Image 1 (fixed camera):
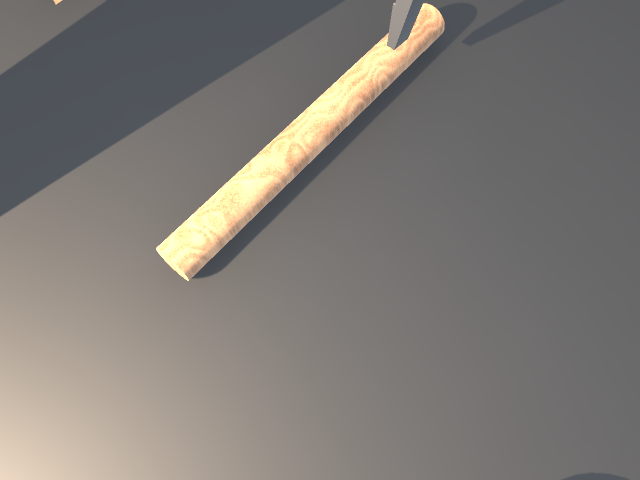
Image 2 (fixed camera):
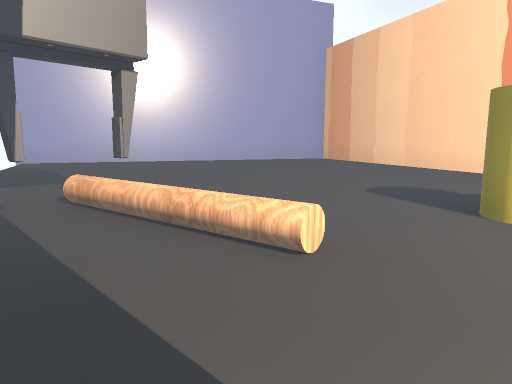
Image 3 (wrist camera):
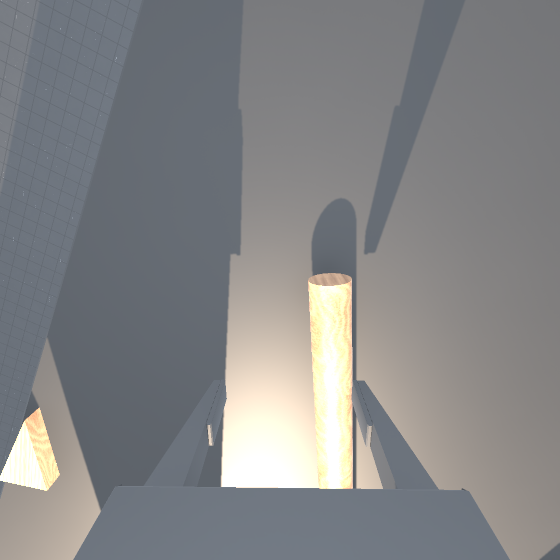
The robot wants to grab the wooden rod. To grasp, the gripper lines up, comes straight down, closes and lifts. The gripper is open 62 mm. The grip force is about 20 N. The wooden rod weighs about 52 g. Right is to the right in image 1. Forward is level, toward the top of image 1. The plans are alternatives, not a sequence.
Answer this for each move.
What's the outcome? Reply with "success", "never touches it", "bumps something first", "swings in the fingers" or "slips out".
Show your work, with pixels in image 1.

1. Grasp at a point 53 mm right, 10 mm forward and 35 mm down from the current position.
Open fingertips: (395, 16) and (471, 70)
Their height above the table: 2 mm
Way in: clear.
The fingers overlap it by 20 mm from their tips.
Width at the pads: 22 mm
Once gripped, the pads press on it head-on.
Weight: about 52 g
Center of mass: (314, 129), 104 mm horizontally from the middle of where it's gripped
The pads can hold that.
Answer: success

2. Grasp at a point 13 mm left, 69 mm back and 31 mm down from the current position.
Open fingertips: (289, 114) and (368, 179)
Their height above the table: 6 mm
Way in: clear.
The fingers overlap it by 17 mm from their tips.
Width at the pads: 22 mm
Once gripped, the pads press on it head-on.
Weight: about 52 g
Center of mass: (314, 129), 1 mm horizontally from the middle of where it's gripped
The pads can hold that.
Answer: success

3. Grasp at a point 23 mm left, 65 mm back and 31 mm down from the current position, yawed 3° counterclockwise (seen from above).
Open fingertips: (270, 109) and (353, 170)
Their height above the table: 7 mm
Way in: clear.
The fingers overlap it by 16 mm from their tips.
Width at the pads: 22 mm
Once gripped, the pads press on it head-on.
Weight: about 52 g
Center of mass: (314, 129), 4 mm horizontally from the middle of where it's gripped
The pads can hold that.
Answer: success

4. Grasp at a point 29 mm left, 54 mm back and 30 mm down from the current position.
Open fingertips: (263, 91) and (340, 154)
Their height above the table: 8 mm
Way in: clear.
The fingers overlap it by 15 mm from their tips.
Width at the pads: 22 mm
Once gripped, the pads press on it head-on.
Weight: about 52 g
Center of mass: (314, 129), 0 mm horizontally from the middle of where it's gripped
The pads can hold that.
Answer: success

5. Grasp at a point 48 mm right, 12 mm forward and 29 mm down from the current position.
Open fingertips: (389, 7) and (466, 60)
Their height above the table: 8 mm
Way in: clear.
The fingers overlap it by 15 mm from their tips.
Width at the pads: 22 mm
Once gripped, the pads press on it head-on.
Weight: about 52 g
Center of mass: (314, 129), 101 mm horizontally from the middle of where it's gripped
The pads can hold that.
Answer: success

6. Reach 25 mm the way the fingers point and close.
Open fingertips: (312, 15) and (388, 71)
Their height above the table: 12 mm
Way in: a finger hits the wooden rod at (384, 68).
Answer: bumps something first

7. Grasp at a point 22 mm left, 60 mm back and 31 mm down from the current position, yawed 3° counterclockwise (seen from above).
Open fingertips: (273, 103) and (355, 163)
Their height above the table: 6 mm
Way in: clear.
The fingers overlap it by 16 mm from their tips.
Width at the pads: 22 mm
Once gripped, the pads press on it head-on.
Weight: about 52 g
Center of mass: (314, 129), 0 mm horizontally from the middle of where it's gripped
The pads can hold that.
Answer: success
